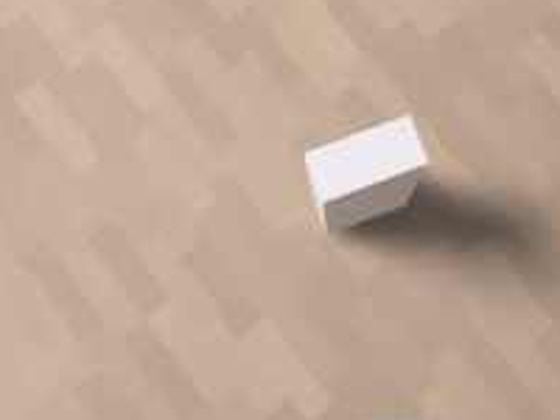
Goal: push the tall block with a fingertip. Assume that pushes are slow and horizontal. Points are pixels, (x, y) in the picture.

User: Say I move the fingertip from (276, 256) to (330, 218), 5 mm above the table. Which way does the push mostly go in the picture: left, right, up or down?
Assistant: right

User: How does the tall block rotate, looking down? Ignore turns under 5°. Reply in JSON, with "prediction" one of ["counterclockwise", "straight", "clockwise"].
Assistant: {"prediction": "straight"}
